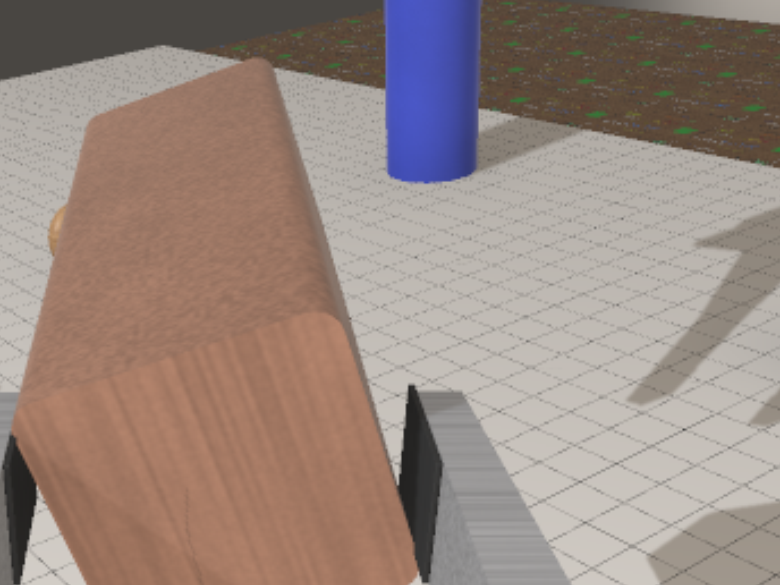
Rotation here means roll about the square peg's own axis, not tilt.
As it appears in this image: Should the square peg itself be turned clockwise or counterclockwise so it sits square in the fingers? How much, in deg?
Clockwise, 20°
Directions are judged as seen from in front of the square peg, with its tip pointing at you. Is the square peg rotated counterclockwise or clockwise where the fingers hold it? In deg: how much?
Clockwise, 20°
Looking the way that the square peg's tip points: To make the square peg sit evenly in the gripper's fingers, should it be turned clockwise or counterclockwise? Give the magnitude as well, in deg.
Clockwise, 20°
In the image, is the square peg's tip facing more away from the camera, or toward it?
Away
